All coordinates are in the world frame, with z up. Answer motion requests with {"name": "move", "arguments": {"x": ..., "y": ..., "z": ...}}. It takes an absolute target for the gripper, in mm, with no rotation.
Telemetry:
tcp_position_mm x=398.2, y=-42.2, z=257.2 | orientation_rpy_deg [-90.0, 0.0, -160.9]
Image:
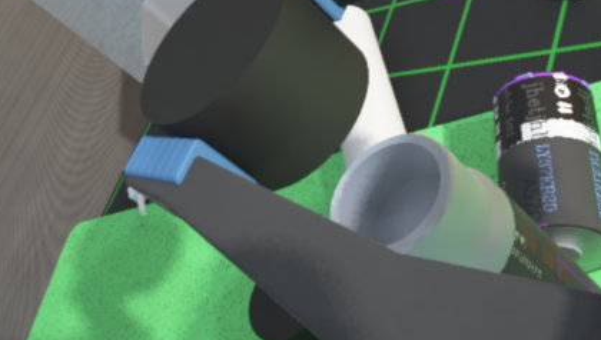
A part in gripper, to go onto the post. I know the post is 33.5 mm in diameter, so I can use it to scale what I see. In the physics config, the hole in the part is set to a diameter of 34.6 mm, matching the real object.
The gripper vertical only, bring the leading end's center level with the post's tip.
{"name": "move", "arguments": {"x": 398.2, "y": -42.2, "z": 223.0}}
